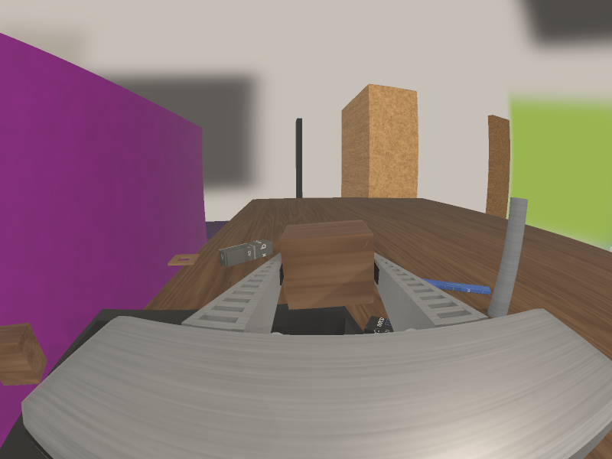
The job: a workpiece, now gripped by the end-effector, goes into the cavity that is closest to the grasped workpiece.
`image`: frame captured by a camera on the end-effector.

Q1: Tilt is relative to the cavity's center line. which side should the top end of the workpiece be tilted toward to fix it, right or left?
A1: right

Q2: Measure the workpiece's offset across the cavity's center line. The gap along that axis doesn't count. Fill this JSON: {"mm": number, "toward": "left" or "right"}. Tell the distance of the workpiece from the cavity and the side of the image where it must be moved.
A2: {"mm": 8.6, "toward": "left"}

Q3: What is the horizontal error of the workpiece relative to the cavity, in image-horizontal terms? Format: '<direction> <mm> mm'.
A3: right 8.6 mm

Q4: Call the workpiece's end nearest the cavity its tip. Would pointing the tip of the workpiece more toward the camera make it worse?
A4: No

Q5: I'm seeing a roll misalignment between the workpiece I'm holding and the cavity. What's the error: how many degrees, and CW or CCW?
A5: 14° CW

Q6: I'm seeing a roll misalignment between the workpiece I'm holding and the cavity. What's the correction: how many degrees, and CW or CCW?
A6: 14° CCW

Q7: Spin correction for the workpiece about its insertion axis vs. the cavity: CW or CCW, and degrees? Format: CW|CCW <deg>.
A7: CCW 14

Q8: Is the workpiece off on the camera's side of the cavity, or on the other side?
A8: the other side

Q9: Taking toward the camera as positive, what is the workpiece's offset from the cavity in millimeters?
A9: -16.7 mm

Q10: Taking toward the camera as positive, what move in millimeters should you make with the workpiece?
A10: 16.7 mm
